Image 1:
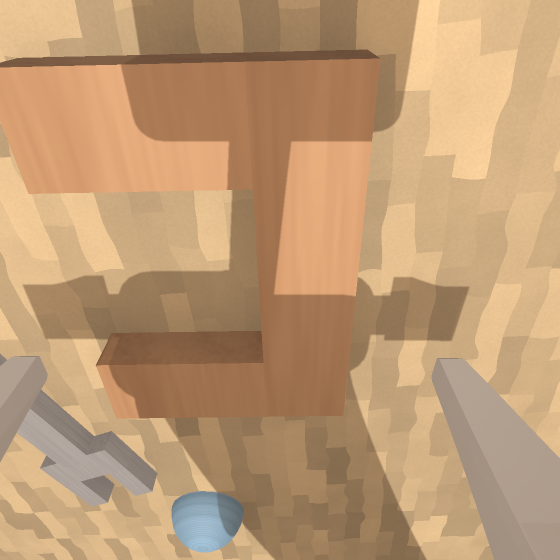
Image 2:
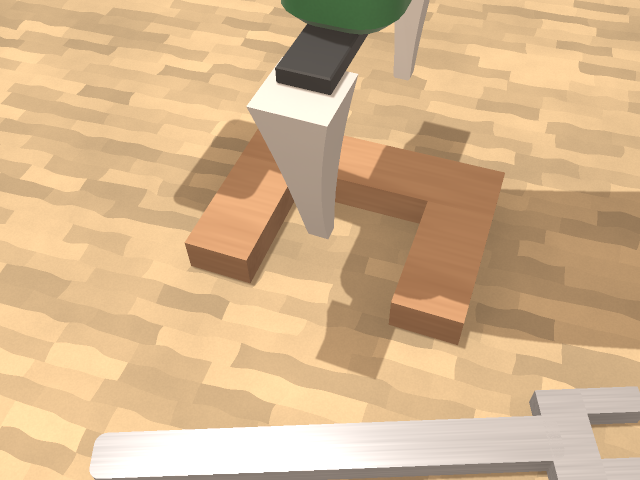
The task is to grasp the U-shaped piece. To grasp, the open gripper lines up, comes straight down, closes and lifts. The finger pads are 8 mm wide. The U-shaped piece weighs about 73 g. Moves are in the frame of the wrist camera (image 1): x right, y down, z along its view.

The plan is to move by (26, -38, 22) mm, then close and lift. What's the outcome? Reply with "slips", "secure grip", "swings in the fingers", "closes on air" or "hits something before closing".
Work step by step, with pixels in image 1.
Open fingertips: (168, 226) and (491, 228)
Their height above the table: 6 mm
Way in: clear.
The fingers overlap it by 11 mm from their tips.
Width at the pads: 29 mm
Once gripped, the pads press on it head-on.
Weight: about 73 g
Center of mass: (239, 273), 27 mm horizontally from the middle of where it's gripped
The pads can hold that.
Answer: secure grip
